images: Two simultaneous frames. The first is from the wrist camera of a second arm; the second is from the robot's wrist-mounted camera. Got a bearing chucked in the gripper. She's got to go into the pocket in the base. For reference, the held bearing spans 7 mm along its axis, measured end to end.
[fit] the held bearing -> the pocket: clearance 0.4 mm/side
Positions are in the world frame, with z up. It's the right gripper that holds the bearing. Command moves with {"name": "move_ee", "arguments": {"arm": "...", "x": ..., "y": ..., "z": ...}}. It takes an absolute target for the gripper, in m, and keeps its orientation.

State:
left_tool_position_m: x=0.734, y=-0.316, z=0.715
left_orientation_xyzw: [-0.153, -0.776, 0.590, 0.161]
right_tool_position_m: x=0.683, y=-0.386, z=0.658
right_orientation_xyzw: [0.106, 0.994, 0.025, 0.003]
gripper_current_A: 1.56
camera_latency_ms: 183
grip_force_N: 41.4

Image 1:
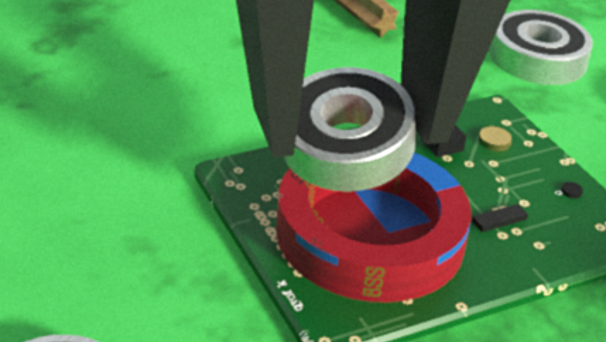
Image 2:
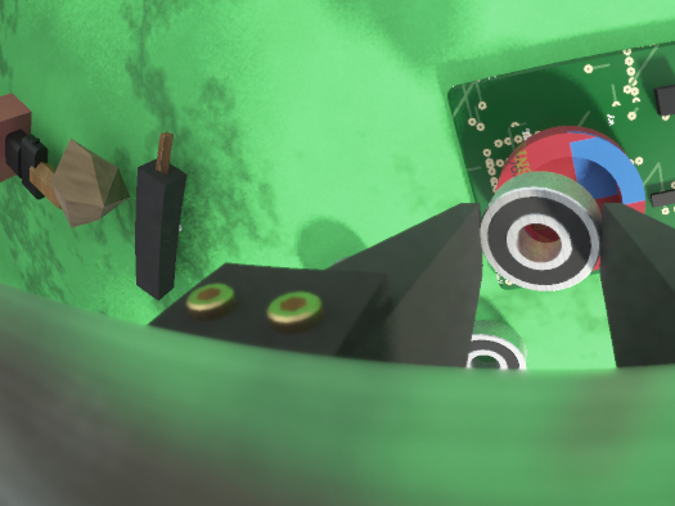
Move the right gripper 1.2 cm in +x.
{"name": "move_ee", "arguments": {"arm": "right", "x": 0.695, "y": -0.386, "z": 0.658}}
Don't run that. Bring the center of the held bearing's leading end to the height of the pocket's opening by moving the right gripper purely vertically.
{"name": "move_ee", "arguments": {"arm": "right", "x": 0.683, "y": -0.386, "z": 0.645}}
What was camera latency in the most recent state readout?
183 ms
